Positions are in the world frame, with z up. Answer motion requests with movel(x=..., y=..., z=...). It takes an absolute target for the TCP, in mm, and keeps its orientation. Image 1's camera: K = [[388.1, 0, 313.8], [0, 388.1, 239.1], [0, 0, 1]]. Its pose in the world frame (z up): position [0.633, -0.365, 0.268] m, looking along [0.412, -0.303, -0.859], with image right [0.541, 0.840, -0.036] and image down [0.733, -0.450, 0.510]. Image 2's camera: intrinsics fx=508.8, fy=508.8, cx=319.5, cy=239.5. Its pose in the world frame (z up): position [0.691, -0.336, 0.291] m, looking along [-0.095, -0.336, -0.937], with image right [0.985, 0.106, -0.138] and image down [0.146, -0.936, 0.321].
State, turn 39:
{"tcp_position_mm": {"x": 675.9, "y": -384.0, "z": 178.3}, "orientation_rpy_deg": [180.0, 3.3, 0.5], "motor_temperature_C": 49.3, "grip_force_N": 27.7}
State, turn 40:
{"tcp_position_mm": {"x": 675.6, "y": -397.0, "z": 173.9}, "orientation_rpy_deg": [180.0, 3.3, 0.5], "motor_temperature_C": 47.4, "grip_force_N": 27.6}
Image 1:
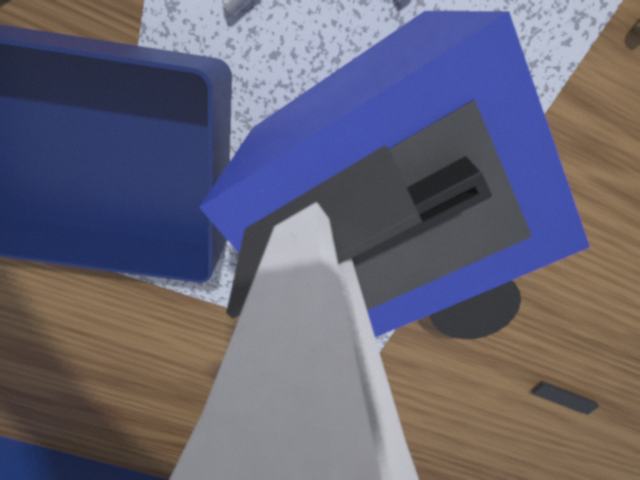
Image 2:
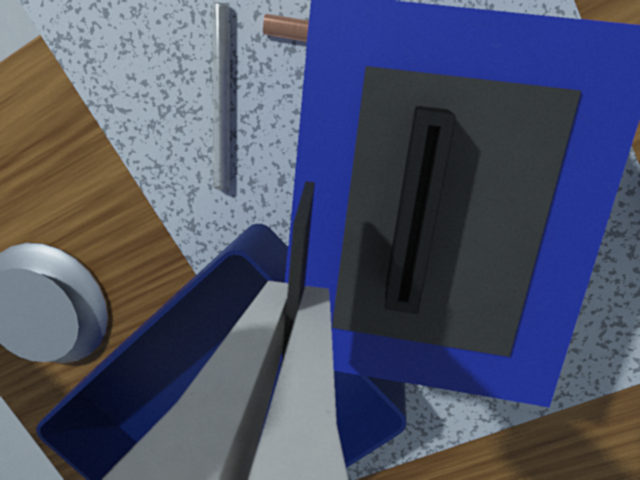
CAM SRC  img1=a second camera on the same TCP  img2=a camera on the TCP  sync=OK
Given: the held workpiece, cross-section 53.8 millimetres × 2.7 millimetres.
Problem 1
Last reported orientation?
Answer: [180.0, 3.3, 0.5]
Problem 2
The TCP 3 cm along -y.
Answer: movel(x=675.6, y=-427.0, z=173.9)
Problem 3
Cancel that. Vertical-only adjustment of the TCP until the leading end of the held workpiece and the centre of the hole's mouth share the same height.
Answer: movel(x=675.6, y=-397.0, z=165.5)
